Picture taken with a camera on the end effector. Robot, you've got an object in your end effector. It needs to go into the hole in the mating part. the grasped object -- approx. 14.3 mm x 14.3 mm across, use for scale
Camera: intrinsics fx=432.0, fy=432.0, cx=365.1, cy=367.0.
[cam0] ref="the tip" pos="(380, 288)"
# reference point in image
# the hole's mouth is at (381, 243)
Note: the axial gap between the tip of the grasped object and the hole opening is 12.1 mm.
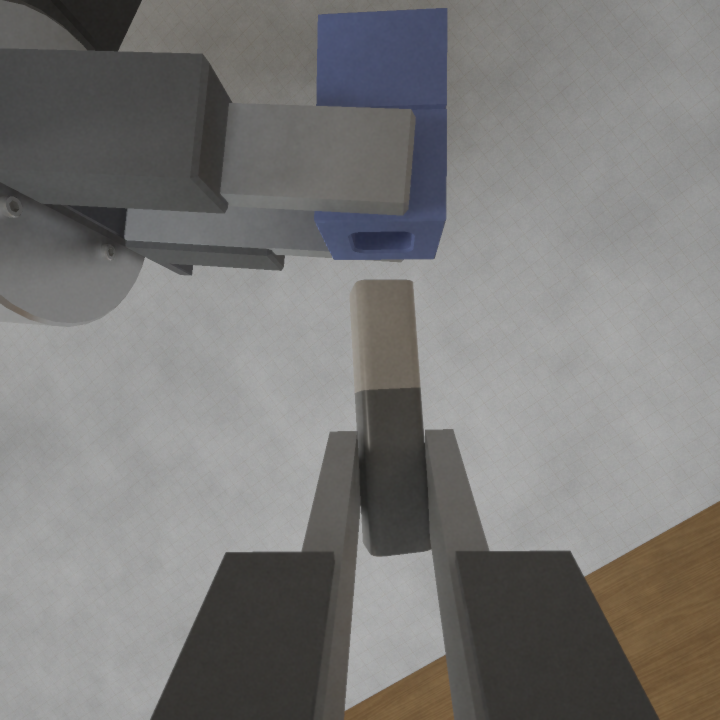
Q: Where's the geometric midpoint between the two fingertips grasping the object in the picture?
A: (391, 463)
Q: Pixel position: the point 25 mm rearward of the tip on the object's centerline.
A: (386, 387)
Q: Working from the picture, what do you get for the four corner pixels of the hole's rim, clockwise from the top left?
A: (349, 233), (412, 232), (410, 252), (355, 252)
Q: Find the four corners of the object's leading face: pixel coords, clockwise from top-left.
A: (356, 279), (415, 279), (400, 296), (347, 296)
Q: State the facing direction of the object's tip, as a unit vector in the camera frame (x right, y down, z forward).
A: [-0.06, -0.99, 0.11]
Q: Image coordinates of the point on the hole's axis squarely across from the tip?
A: (381, 289)
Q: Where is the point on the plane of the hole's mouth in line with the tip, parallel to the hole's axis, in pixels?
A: (380, 241)
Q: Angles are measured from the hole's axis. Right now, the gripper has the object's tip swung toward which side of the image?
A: Left
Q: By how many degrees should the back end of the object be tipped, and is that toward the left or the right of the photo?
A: 4°, toward the left.
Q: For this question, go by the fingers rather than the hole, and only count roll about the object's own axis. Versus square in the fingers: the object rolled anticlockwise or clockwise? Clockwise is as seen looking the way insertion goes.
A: clockwise
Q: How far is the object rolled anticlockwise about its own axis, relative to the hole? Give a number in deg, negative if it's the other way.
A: -15
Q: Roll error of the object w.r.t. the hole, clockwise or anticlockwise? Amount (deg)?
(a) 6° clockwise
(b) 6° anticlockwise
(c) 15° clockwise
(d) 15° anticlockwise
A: c
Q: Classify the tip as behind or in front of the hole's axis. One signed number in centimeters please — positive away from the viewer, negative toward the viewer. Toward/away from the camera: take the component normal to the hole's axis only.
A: -0.16
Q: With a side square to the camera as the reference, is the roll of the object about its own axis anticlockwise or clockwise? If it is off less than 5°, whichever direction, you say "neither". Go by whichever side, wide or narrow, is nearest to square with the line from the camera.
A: clockwise
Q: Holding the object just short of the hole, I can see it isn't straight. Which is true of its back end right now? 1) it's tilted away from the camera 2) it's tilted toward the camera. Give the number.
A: 2
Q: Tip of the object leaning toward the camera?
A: No
